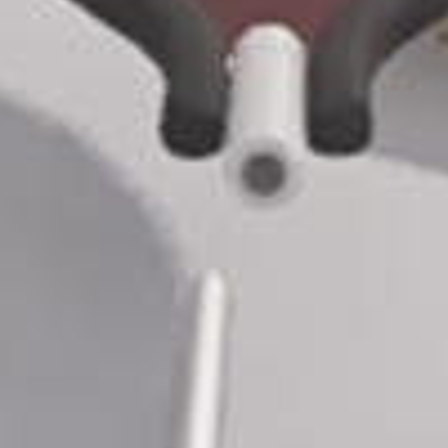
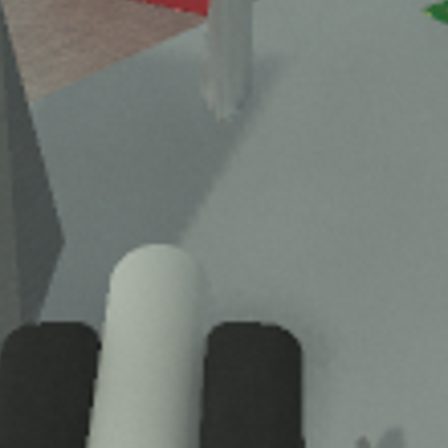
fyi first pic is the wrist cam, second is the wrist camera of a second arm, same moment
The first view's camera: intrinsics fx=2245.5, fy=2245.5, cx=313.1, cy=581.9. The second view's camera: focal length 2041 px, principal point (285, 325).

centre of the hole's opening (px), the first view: (263, 174)
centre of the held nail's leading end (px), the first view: (209, 272)
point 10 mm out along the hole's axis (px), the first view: (262, 212)
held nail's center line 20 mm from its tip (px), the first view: (200, 370)
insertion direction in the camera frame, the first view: [0.00, -0.52, 0.85]
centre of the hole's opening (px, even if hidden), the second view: (160, 285)
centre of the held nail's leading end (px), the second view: (224, 122)
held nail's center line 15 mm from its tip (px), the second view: (228, 56)
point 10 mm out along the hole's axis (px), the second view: (166, 226)
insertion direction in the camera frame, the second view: [0.00, 0.53, -0.85]
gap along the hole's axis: 27.4 mm
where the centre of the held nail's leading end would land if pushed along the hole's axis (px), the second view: (215, 271)
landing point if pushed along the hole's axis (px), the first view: (219, 163)
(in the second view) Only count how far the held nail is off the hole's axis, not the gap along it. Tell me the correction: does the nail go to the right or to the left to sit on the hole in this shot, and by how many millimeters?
To the left, 4.4 millimeters
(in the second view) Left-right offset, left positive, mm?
-4.4 mm
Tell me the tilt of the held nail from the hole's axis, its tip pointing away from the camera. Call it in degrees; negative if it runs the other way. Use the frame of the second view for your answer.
0
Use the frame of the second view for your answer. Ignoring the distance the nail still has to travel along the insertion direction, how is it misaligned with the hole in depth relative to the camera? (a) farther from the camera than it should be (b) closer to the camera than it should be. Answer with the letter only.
b
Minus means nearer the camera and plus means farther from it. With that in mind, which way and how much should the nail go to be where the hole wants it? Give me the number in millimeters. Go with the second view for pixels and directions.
+1.7 mm
